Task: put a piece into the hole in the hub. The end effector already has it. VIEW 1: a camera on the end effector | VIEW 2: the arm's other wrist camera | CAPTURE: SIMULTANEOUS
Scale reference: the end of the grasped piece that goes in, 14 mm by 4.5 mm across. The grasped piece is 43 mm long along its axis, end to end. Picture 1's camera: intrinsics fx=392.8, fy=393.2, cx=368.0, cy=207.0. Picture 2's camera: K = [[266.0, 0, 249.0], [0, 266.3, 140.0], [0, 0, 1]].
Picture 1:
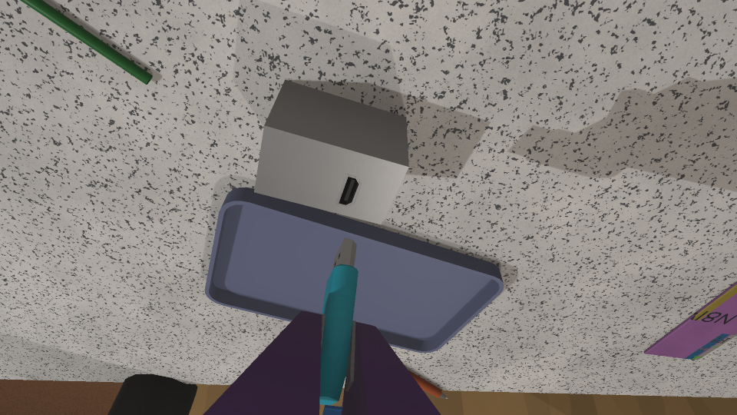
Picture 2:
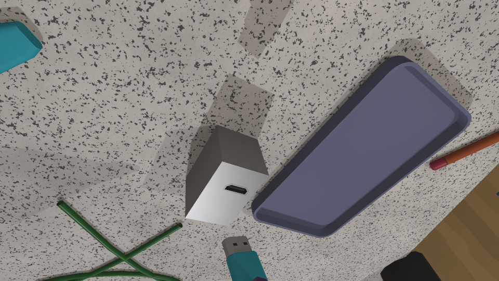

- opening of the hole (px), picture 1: (349, 191)
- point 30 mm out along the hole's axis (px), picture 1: (342, 250)
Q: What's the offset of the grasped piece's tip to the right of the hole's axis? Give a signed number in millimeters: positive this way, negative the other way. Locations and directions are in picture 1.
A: 1.2
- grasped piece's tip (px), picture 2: (235, 238)
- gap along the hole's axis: 34.6 mm
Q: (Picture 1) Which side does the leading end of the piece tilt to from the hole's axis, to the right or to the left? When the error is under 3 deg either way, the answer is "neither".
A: neither
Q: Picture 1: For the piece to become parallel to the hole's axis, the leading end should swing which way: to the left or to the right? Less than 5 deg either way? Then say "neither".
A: neither
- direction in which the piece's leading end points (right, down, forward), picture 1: [0.09, -0.82, 0.57]
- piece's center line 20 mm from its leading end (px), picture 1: (337, 311)
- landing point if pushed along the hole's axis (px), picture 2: (227, 186)
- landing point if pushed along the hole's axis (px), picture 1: (353, 180)
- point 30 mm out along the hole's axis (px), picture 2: (244, 232)
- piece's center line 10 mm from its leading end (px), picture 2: (242, 257)
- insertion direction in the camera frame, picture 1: [0.04, -0.68, 0.73]
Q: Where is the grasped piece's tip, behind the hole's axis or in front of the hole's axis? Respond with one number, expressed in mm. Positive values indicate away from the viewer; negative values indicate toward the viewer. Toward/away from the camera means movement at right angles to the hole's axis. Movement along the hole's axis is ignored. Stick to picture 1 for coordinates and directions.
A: -6.1
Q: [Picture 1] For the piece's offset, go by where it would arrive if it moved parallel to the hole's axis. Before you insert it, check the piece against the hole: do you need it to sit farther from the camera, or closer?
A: Farther
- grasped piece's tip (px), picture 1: (346, 249)
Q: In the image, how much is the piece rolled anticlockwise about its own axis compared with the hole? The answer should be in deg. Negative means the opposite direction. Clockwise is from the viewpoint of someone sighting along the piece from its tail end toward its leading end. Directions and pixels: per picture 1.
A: 1
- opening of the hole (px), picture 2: (236, 189)
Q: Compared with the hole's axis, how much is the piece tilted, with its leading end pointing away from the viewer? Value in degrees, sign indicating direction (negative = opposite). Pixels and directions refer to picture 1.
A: -13
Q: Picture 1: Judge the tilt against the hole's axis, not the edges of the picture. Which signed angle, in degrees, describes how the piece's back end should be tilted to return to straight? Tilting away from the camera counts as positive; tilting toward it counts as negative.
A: -13°
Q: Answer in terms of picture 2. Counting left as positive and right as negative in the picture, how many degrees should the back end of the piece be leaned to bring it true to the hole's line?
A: 11°
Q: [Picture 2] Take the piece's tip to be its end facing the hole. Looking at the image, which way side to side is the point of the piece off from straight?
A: Left
